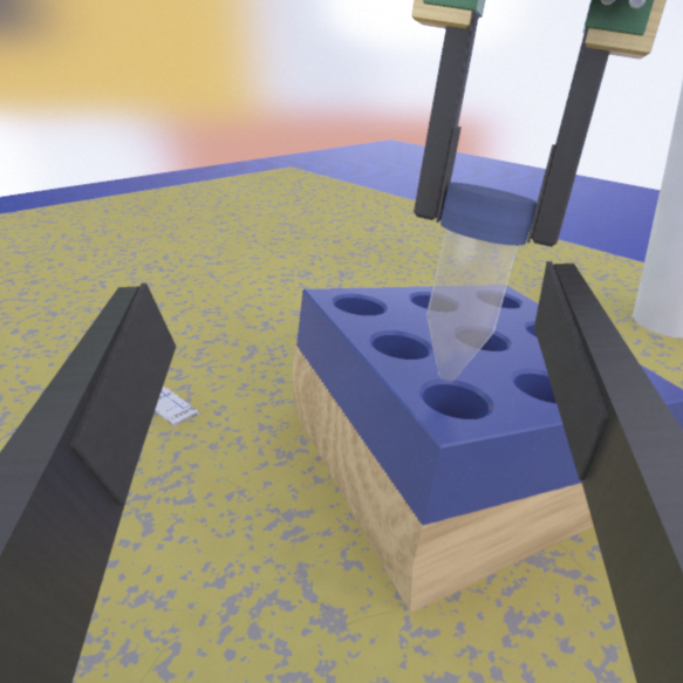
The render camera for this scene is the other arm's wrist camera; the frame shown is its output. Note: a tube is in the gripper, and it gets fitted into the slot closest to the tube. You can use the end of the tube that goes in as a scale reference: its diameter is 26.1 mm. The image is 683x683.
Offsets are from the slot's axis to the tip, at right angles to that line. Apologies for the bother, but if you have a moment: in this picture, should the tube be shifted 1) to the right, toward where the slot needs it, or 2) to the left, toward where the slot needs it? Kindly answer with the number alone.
1

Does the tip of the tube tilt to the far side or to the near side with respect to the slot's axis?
Near side

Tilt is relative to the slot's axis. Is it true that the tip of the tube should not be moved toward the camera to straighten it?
Yes

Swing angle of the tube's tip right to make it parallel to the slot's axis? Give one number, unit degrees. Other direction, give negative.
1

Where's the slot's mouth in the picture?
(456, 397)

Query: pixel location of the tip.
(446, 377)

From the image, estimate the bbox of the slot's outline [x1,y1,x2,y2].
[423, 380, 489, 417]

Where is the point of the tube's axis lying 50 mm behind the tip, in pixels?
(477, 254)

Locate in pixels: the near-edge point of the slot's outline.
(453, 415)

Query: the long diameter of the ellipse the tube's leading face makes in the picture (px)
17 px

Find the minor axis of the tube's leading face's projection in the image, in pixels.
7 px

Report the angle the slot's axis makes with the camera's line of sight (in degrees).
61°

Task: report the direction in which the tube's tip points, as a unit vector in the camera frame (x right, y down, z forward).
[-0.20, 0.93, 0.31]

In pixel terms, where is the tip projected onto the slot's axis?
(460, 379)

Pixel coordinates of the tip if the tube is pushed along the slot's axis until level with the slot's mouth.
(442, 395)
